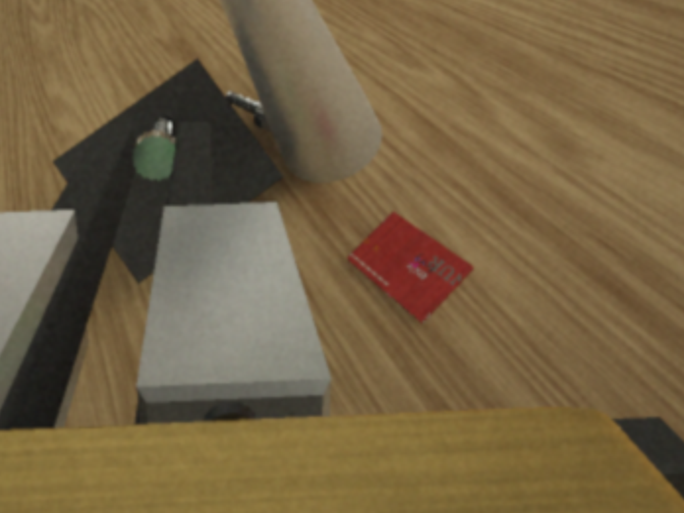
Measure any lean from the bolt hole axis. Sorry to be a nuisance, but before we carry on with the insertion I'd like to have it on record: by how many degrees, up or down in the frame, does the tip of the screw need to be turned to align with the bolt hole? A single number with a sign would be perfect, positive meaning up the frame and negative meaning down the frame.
-19°
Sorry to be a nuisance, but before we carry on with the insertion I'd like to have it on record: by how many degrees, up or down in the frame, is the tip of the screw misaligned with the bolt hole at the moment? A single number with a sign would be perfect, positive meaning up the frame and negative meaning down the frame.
+19°
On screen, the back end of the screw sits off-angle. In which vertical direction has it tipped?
Down
